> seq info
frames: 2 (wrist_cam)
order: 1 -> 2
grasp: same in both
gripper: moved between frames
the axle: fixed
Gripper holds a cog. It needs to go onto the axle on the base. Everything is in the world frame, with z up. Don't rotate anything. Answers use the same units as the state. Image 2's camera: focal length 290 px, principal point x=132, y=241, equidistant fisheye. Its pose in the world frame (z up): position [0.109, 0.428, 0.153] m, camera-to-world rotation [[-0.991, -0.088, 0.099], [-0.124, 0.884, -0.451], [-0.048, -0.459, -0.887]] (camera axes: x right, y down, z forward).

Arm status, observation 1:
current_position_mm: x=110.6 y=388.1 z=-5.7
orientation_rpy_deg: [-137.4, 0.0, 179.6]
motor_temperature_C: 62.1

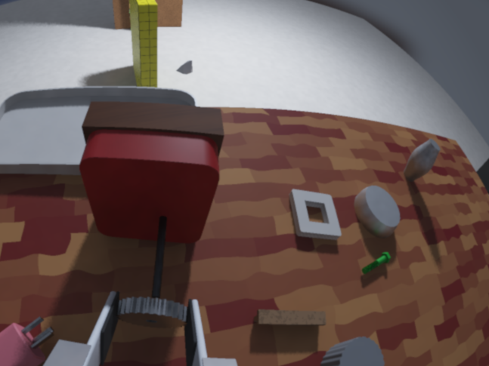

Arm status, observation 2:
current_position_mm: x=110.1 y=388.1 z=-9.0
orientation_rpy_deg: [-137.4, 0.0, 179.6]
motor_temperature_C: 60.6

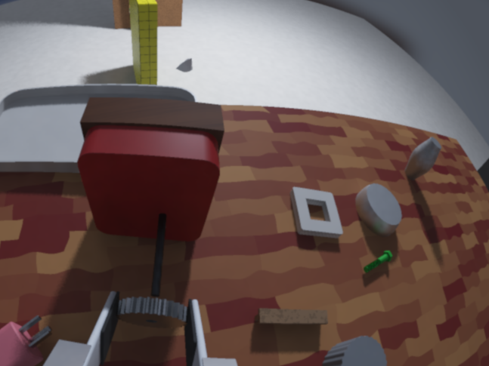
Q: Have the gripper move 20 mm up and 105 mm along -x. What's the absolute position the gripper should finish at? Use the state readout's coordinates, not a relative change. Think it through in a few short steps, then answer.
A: Now at x=110.1 y=388.1 z=-9.0
Move by x=-105.0 y=0.0 z=20.0
x: 110.1 - 105.0 = 5.1
y: 388.1 + 0.0 = 388.1
z: -9.0 + 20.0 = 11.0
Answer: x=5.1 y=388.1 z=11.0
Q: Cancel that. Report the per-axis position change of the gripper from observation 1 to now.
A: x=-0.5 y=0.0 z=-3.3
